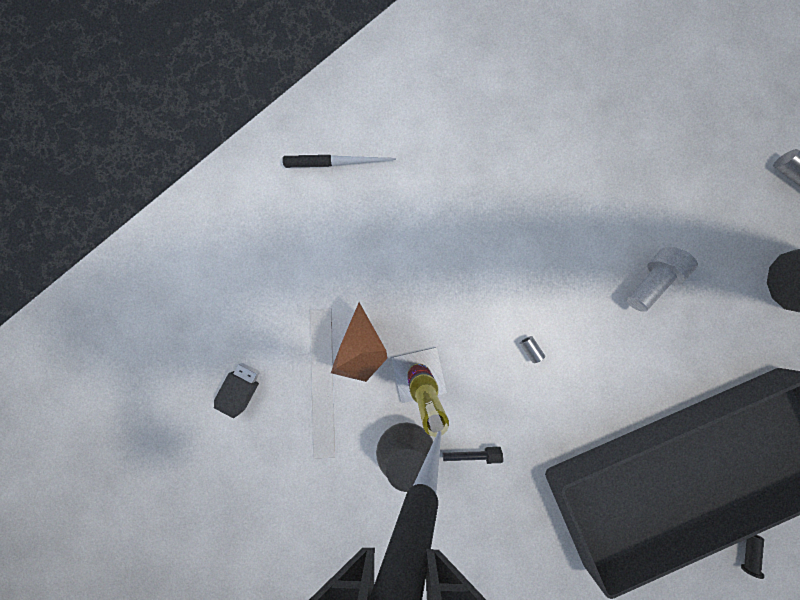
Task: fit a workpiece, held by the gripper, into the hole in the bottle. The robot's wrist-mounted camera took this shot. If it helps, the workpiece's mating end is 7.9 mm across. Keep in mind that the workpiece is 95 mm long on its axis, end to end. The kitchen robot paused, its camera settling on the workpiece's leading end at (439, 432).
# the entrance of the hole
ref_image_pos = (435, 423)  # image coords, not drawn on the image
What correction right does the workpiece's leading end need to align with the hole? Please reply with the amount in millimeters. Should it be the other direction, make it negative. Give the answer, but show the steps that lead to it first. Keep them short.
Tip at (439, 432), hole at (435, 423)
Gap along the axis ≈ 13.7 mm
Pushed straight in, it lands at (436, 422)
Its miss has a component of 0.4 px right
Scale that way ≈ 2.03 px/mm
Offset = 0.4 / 2.03 = 0.2 mm
=> -0.2
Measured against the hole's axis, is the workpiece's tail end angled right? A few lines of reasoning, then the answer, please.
Tip at (439, 432)
50 mm back along its center line: (424, 490)
If it were straight, that would be at (461, 493)
The difference has a component of 33.8 px left
At about 3.27 px/mm, that's 33.8 / 3.27 = 10.3 mm
Its tail end leans asin(10.3 / 50) = 12° that way, so its tip points right
=> no
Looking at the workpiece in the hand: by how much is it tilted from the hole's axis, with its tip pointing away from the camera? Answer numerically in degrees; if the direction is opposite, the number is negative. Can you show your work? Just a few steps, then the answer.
Tip at (439, 432)
50 mm back along its center line: (424, 490)
If it were straight, that would be at (461, 493)
The difference has a component of 12.7 px towards the camera
At about 3.31 px/mm, that's 12.7 / 3.31 = 3.8 mm
Its tail end leans asin(3.8 / 50) = 4° that way, so its tip points away from the camera
=> 4
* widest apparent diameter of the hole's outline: 18 px
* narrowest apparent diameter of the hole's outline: 18 px
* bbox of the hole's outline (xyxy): [426, 414, 444, 432]
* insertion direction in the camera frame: [-0.01, 0.03, 1.00]
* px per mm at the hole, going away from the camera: 2.0
